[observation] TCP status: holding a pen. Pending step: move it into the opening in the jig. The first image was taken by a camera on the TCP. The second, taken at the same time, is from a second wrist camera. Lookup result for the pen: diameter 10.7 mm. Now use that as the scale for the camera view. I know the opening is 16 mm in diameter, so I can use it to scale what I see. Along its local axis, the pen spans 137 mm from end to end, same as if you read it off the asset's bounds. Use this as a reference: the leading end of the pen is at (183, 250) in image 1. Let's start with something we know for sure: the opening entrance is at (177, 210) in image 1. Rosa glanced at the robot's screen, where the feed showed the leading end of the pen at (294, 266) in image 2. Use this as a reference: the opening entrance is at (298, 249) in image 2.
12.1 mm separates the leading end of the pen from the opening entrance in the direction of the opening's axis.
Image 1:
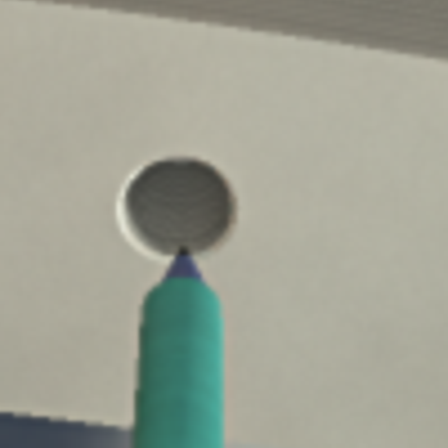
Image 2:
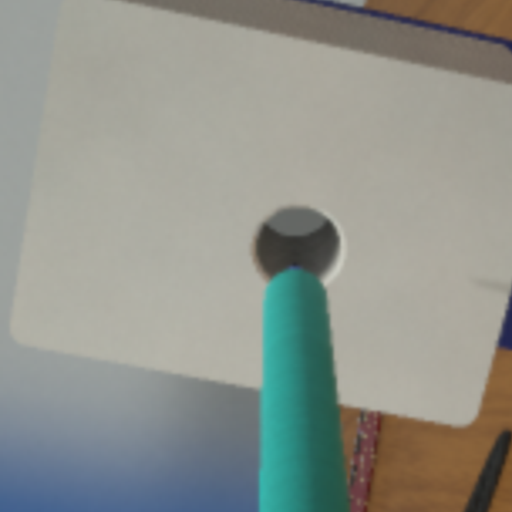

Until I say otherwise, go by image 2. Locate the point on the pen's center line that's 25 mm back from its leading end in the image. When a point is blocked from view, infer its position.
(296, 312)
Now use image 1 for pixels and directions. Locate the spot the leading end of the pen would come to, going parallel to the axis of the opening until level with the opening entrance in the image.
(184, 213)
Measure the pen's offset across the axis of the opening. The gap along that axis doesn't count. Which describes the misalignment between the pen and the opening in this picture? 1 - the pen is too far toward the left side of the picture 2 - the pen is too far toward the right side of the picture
2
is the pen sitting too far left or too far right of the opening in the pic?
too far right
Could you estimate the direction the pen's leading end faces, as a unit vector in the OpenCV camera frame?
[0.01, -0.58, 0.81]
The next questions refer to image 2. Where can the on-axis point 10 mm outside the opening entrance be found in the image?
(299, 265)
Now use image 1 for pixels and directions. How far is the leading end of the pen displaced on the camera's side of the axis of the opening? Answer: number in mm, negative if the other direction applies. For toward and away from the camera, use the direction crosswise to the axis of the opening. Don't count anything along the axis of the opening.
-0.4
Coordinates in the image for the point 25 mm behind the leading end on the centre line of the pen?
(181, 336)
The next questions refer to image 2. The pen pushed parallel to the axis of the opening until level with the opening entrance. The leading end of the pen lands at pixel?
(293, 246)
